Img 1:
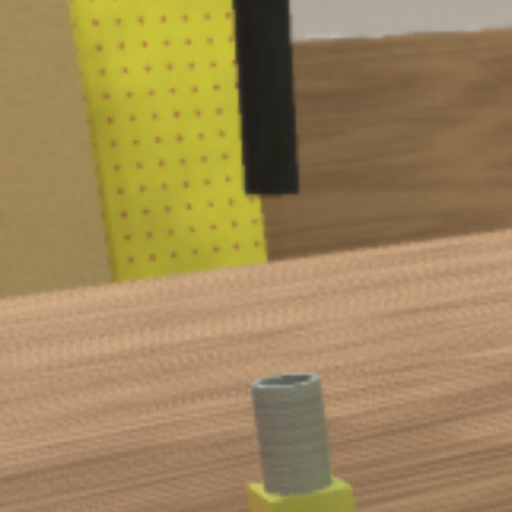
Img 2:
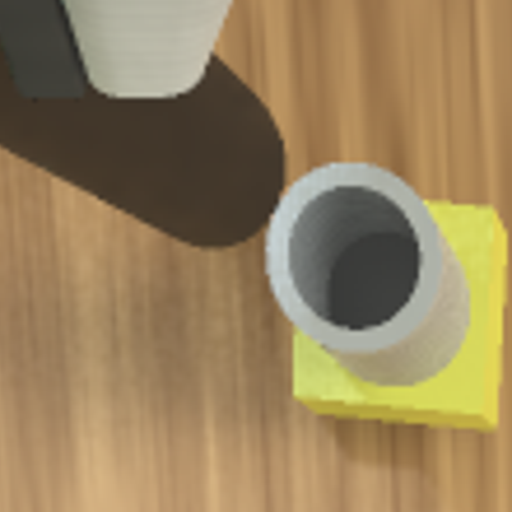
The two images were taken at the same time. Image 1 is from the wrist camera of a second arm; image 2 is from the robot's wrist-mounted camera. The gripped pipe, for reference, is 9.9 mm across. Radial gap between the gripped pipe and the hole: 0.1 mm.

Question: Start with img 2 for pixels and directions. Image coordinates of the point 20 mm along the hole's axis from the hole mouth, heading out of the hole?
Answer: (308, 203)
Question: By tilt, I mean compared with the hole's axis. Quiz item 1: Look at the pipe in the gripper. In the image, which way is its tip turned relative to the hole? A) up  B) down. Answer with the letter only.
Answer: A
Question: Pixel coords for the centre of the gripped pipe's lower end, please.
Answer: (206, 161)
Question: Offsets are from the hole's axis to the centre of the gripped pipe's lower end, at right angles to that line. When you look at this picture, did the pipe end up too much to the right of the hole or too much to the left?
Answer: left
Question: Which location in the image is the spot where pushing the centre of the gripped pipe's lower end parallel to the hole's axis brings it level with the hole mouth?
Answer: (303, 262)
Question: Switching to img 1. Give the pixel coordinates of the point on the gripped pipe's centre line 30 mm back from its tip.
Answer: (261, 18)
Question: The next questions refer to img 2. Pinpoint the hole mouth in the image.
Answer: (354, 258)
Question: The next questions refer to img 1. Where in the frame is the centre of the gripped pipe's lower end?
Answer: (272, 195)
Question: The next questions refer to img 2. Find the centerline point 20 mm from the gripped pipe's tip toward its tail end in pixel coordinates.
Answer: (139, 111)
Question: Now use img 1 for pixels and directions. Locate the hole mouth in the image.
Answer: (285, 380)
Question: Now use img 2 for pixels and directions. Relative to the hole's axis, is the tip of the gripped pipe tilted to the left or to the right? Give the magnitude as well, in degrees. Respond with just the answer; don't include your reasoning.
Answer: Left, 1.8°
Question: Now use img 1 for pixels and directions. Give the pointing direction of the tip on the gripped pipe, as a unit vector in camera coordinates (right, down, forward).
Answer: [0.02, 0.97, 0.23]
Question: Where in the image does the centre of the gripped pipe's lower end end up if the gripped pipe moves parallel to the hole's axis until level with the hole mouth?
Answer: (294, 382)
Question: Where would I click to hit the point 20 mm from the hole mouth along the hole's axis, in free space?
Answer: (272, 273)
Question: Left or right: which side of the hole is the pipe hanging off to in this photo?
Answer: right
